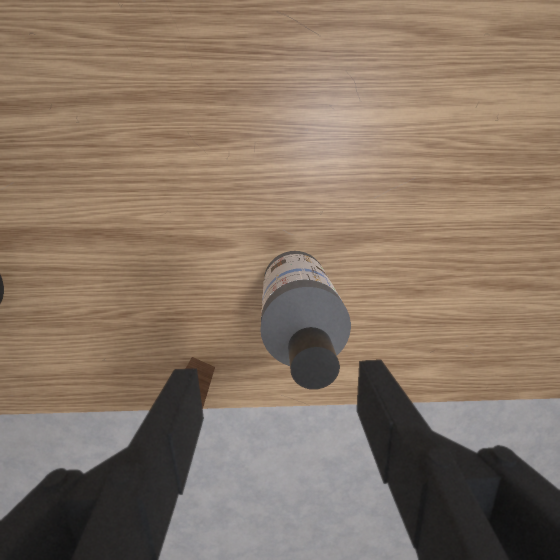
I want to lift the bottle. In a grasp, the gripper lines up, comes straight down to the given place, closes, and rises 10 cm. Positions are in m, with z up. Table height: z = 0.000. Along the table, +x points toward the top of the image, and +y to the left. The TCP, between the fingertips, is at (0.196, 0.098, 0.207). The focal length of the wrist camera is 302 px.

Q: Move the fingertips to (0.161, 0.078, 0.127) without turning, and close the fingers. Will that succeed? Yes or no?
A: Yes

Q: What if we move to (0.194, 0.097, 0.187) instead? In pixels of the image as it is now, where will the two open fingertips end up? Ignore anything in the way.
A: (214, 368) and (348, 362)

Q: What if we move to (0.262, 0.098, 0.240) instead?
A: (138, 235) and (426, 224)

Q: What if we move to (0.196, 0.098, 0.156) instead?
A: (221, 331) and (332, 326)

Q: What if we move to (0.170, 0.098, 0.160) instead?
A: (222, 376) and (331, 371)

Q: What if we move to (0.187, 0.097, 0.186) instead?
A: (214, 379) and (345, 373)

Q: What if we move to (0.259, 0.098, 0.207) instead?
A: (184, 226) and (373, 219)

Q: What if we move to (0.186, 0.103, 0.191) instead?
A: (198, 390) and (334, 384)

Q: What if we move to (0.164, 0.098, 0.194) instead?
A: (212, 433) and (344, 426)
